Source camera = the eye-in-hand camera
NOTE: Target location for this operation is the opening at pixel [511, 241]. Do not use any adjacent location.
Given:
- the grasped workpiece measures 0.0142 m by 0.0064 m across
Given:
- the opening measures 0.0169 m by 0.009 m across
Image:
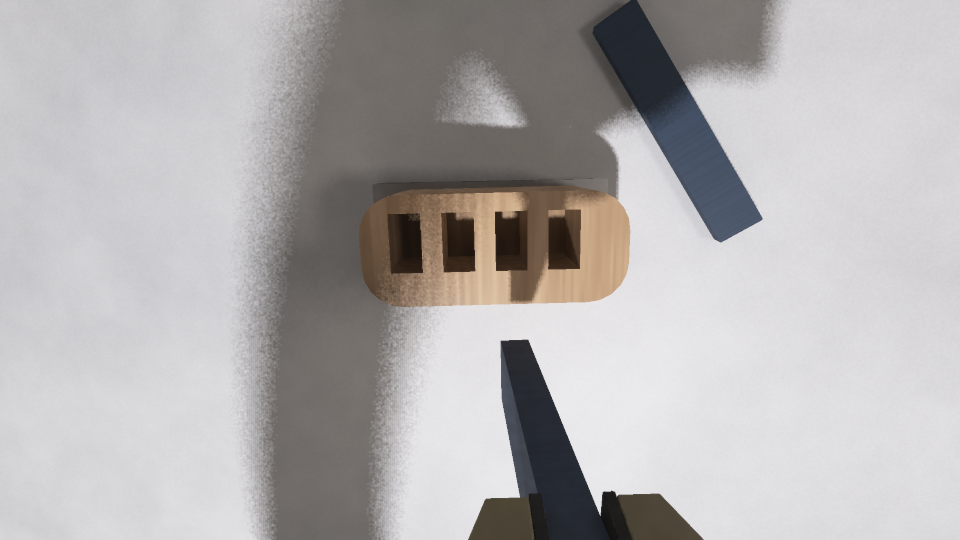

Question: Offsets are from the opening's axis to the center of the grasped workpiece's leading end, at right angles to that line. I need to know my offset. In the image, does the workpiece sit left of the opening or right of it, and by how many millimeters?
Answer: Left of it, 1 mm
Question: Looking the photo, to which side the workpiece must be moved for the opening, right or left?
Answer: Right
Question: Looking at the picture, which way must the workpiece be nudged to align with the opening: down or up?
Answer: Up
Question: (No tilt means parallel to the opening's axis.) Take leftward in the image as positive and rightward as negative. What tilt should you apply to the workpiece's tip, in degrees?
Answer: -1.9°
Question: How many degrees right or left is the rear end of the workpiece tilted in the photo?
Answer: 1.9° right.
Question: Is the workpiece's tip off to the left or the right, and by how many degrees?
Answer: The left, 1.9°
